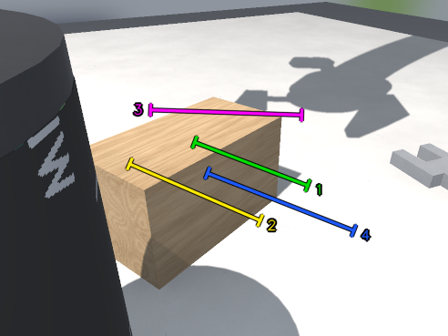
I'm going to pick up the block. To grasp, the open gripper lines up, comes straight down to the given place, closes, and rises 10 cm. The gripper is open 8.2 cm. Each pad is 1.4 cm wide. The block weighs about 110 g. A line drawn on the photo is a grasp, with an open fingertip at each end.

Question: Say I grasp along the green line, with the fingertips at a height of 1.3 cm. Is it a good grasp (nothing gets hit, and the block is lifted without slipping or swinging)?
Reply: Yes
